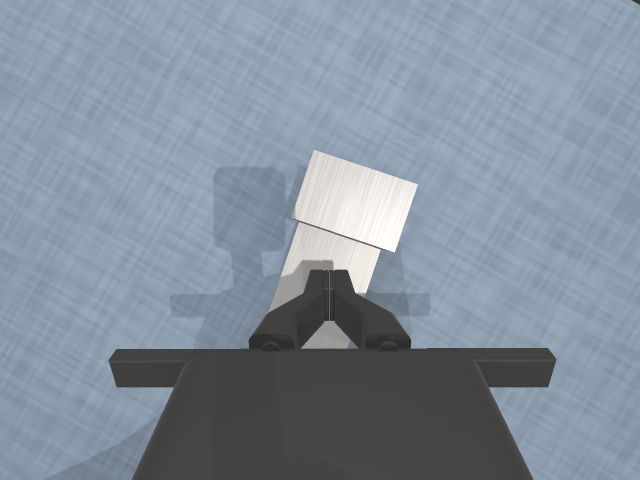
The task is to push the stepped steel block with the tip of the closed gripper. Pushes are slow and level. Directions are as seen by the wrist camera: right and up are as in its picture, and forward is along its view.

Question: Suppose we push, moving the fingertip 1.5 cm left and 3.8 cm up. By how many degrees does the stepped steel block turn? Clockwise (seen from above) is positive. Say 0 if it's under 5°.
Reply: 14

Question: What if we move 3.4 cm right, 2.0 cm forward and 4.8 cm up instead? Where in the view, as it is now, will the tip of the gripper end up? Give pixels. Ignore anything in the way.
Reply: [401, 177]

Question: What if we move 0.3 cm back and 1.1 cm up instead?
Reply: [329, 257]

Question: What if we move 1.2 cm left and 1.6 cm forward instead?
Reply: [302, 281]

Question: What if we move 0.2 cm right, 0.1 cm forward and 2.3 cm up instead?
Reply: [333, 230]

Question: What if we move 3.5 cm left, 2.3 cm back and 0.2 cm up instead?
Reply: [232, 285]

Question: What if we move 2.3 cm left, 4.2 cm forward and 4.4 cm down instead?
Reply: [283, 360]

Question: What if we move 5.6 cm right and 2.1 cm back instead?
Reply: [485, 291]
